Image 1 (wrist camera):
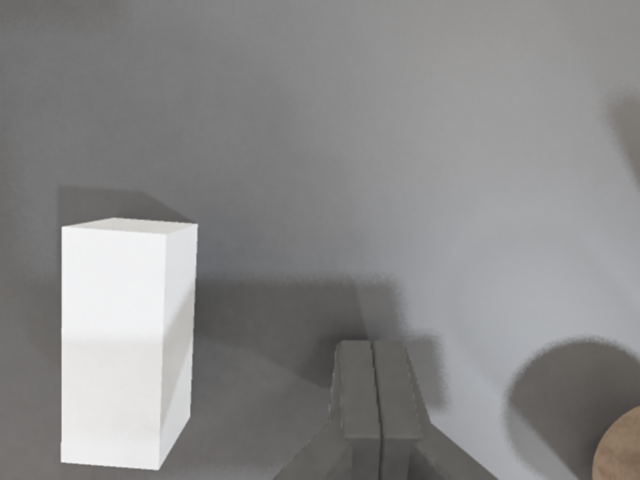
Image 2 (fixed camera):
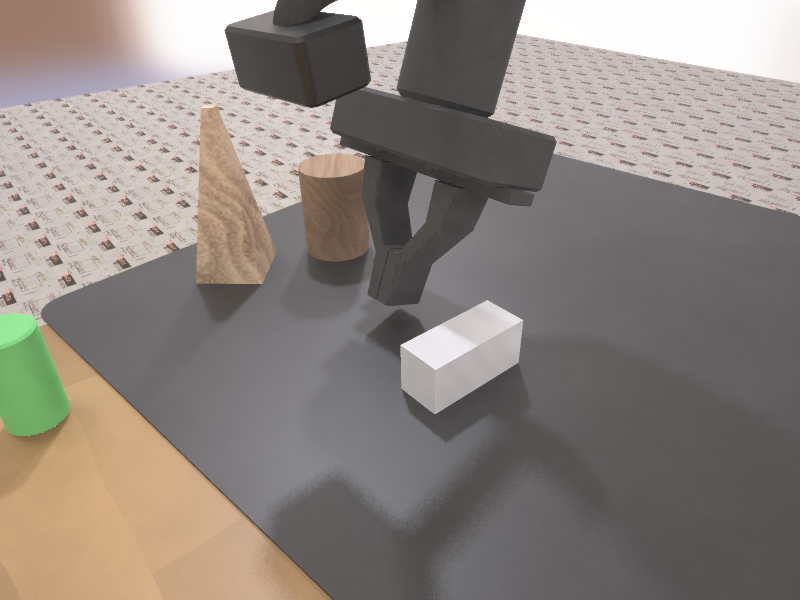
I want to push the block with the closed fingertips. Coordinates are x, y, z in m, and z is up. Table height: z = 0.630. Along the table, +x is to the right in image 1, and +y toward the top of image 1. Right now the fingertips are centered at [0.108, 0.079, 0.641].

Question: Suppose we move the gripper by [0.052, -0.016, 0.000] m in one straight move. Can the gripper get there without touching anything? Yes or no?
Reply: No
